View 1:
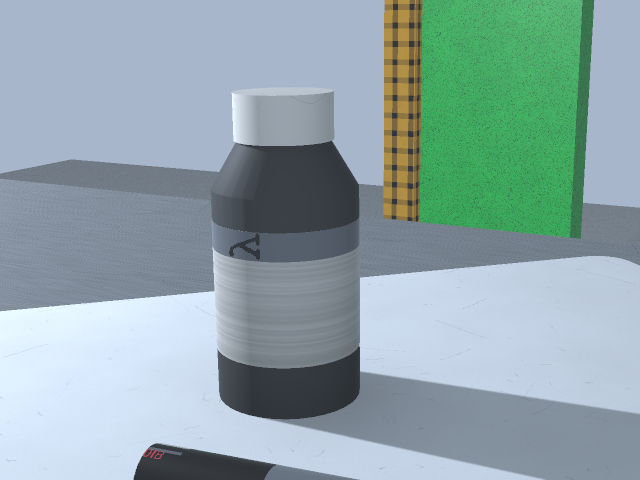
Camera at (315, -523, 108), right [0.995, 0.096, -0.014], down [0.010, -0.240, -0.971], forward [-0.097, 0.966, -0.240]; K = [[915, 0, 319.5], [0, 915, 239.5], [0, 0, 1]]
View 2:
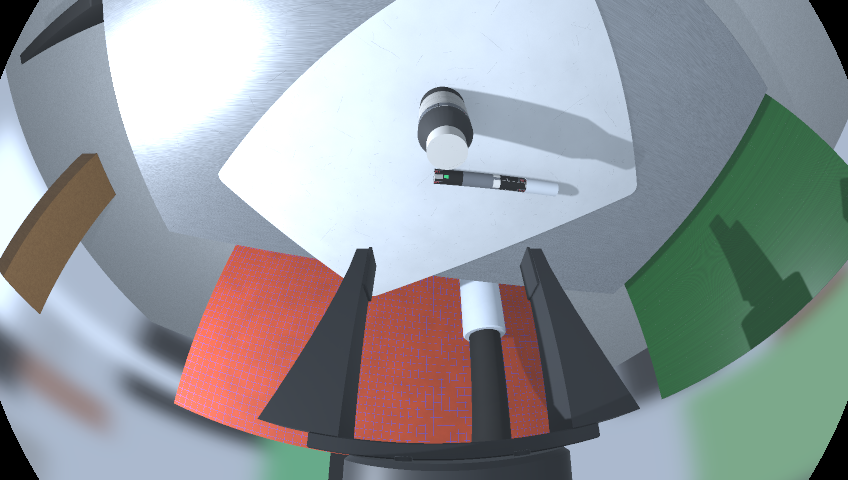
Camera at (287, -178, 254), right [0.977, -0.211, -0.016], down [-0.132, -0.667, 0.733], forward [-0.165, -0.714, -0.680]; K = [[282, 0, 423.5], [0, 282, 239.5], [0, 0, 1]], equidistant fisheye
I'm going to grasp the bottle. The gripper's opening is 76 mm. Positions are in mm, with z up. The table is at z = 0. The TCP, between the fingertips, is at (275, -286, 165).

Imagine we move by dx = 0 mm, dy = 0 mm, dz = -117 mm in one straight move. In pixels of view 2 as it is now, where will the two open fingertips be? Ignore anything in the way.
(395, 145) and (488, 145)

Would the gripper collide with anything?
No.

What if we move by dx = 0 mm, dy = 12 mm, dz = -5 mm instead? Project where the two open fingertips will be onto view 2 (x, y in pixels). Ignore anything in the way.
(367, 233) and (521, 233)

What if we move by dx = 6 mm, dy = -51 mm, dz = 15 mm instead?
(410, 326) and (531, 323)
